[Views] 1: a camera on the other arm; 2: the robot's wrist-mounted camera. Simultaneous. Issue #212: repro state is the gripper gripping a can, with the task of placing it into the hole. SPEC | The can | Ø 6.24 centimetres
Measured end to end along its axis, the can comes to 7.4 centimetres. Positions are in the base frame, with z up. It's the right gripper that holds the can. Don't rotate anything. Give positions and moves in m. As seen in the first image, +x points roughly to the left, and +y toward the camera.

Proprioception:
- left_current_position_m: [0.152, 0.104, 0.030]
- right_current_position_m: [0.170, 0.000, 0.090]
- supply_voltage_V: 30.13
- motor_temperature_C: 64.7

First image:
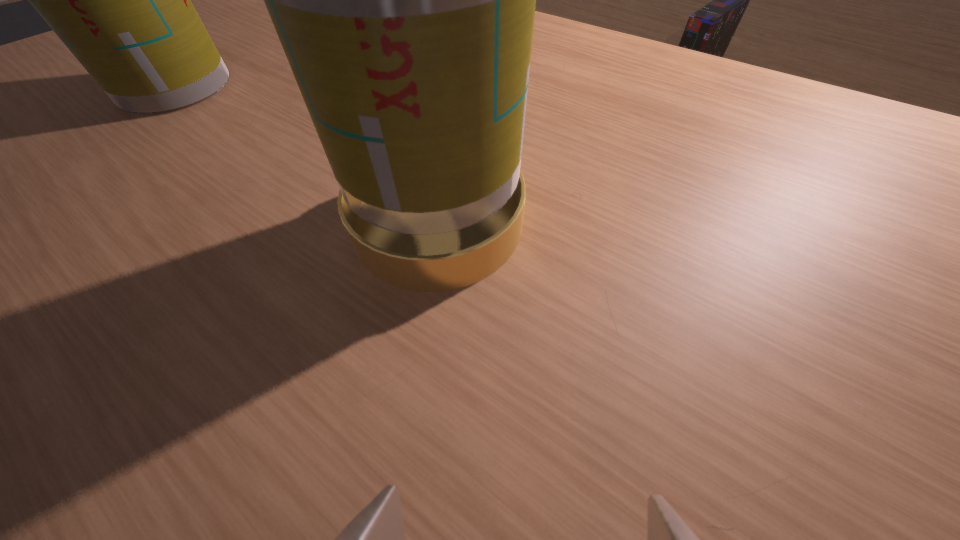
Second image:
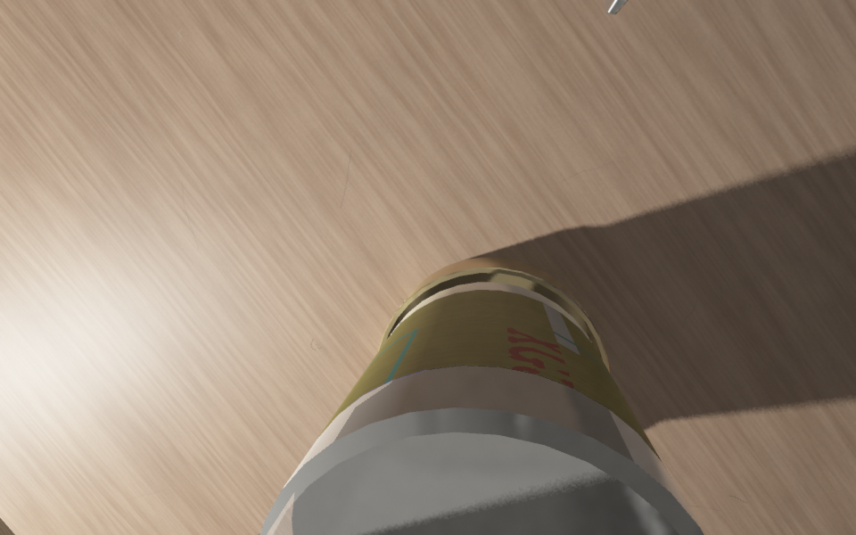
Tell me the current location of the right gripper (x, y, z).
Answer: [0.170, 0.000, 0.090]
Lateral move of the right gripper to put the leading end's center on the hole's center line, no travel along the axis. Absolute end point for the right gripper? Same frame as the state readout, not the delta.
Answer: [0.170, -0.001, 0.090]
